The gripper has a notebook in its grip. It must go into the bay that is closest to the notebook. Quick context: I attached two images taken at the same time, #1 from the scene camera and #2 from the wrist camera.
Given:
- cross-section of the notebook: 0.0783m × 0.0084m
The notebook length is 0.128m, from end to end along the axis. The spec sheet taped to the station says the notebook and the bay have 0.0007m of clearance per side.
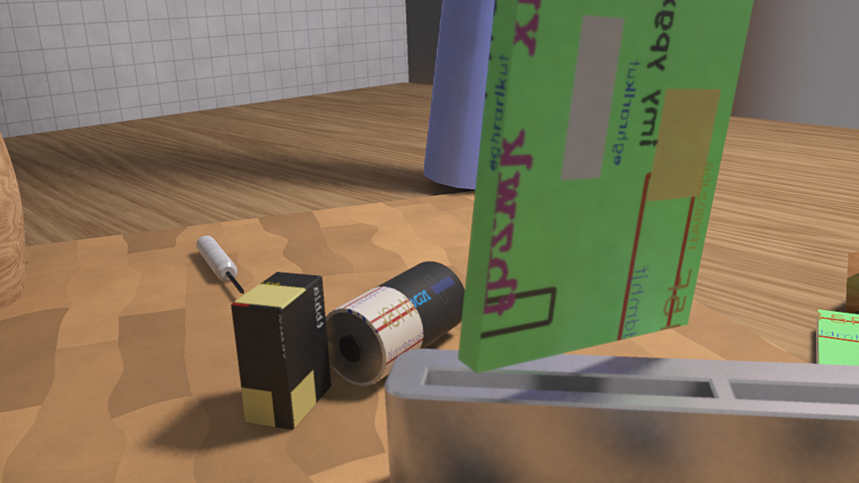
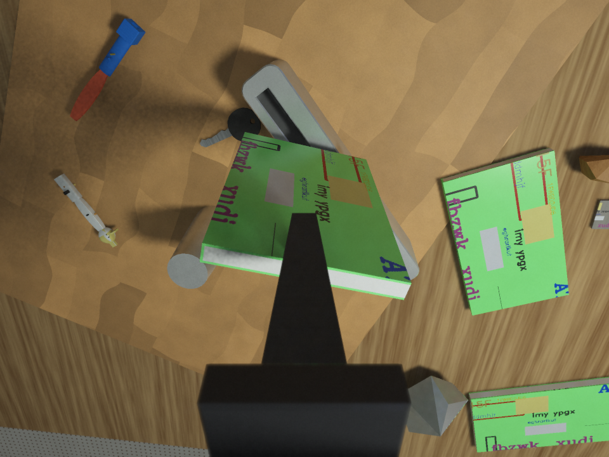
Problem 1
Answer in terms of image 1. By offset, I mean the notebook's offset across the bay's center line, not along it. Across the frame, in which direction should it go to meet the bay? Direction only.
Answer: left
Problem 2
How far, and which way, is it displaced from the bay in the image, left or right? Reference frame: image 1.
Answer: 4.3 mm right
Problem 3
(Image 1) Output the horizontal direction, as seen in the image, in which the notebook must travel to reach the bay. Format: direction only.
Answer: left
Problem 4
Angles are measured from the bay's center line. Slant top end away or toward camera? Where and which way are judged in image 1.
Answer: toward
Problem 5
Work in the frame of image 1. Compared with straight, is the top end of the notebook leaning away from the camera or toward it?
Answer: Away
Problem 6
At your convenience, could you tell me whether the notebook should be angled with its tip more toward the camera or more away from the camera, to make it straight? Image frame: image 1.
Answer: Away
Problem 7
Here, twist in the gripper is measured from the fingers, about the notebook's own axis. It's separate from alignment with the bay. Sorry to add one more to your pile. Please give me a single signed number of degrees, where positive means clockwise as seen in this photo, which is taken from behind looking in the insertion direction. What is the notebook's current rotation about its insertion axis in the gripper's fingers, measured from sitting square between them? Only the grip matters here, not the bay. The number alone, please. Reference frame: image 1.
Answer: 13
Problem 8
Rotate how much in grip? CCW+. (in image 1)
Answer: +13°
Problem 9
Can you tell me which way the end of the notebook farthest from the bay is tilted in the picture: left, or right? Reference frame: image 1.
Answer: Right
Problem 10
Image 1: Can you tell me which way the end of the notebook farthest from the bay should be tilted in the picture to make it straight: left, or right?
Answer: Left
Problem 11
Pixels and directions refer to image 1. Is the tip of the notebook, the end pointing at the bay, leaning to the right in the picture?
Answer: No
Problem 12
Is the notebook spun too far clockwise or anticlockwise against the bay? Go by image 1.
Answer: anticlockwise
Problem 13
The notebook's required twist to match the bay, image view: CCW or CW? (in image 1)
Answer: CW
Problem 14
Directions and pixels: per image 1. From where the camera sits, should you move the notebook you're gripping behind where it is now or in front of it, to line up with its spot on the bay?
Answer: In front
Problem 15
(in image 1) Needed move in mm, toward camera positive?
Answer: 2.6 mm
